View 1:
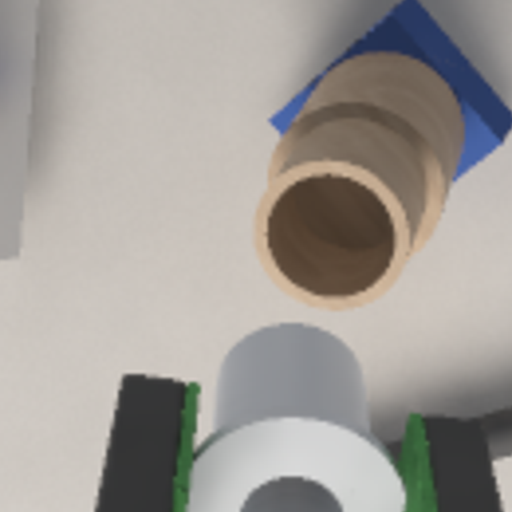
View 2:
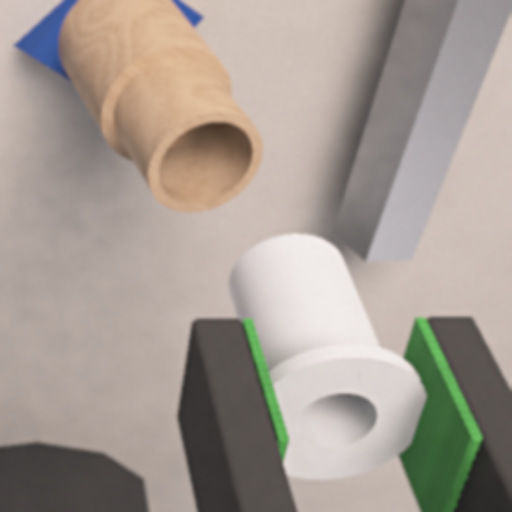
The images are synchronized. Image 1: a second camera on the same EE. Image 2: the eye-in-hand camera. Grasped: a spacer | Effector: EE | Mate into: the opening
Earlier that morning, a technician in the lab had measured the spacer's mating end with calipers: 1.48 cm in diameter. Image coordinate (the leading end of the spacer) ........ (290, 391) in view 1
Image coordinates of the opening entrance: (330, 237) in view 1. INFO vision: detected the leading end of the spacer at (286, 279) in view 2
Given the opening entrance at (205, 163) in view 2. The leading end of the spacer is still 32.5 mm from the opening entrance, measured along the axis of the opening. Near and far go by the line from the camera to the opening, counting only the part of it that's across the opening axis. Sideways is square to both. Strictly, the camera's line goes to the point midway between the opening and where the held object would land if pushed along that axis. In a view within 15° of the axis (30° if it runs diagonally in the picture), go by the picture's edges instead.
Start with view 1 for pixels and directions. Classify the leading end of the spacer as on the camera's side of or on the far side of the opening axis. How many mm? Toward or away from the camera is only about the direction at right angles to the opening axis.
far side, 3 mm

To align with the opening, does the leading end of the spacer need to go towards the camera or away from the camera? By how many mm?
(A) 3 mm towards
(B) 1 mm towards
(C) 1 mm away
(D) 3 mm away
A

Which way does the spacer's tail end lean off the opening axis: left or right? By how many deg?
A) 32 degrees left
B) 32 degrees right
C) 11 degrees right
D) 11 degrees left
C

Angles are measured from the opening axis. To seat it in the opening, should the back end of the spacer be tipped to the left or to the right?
left

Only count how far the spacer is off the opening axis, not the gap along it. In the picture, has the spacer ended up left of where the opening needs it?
No

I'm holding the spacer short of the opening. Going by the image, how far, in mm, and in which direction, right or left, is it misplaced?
3 mm, right

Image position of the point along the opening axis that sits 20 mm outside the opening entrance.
(297, 302)

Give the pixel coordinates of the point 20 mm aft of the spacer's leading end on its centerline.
(291, 494)

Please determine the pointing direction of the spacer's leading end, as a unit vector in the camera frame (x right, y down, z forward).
[-0.02, -0.45, 0.89]

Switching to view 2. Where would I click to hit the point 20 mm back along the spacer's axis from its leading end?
(326, 391)

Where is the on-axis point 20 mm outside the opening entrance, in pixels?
(259, 242)

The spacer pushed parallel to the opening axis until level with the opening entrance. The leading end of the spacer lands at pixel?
(193, 144)

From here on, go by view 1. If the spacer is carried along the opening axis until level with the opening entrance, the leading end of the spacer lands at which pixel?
(345, 271)
